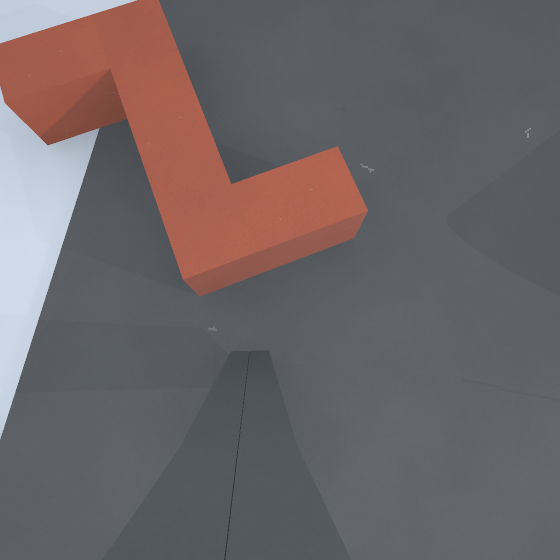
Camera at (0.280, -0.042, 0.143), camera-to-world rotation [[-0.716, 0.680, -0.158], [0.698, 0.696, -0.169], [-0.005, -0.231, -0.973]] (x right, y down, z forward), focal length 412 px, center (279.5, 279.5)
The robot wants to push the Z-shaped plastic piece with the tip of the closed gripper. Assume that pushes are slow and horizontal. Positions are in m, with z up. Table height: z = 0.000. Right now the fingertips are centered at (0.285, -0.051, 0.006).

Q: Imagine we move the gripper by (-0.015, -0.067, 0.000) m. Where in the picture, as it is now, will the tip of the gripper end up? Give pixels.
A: (153, 201)

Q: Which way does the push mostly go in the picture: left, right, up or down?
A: up

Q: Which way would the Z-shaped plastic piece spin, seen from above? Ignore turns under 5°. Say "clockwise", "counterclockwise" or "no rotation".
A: clockwise

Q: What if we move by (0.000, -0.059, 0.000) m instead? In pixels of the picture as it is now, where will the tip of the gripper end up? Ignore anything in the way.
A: (136, 246)

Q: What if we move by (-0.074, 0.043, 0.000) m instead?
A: (498, 306)

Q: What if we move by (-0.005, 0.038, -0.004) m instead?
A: (345, 445)
